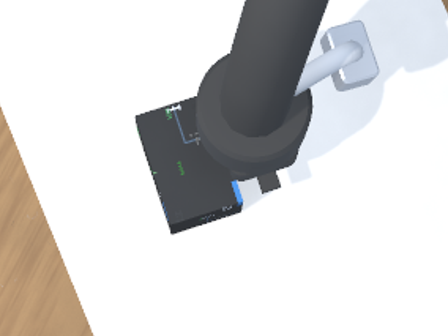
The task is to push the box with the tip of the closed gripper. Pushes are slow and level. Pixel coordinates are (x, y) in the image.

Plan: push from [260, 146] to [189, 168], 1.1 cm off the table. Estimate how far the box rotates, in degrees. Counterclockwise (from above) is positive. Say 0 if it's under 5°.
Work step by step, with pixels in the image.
In the image, it goes mostly left.
The center of mass is at [188, 165].
The push's line passes through the center of mass.
Pushing left, through the center of mass, slides it with almost no turn.
Answer: 0
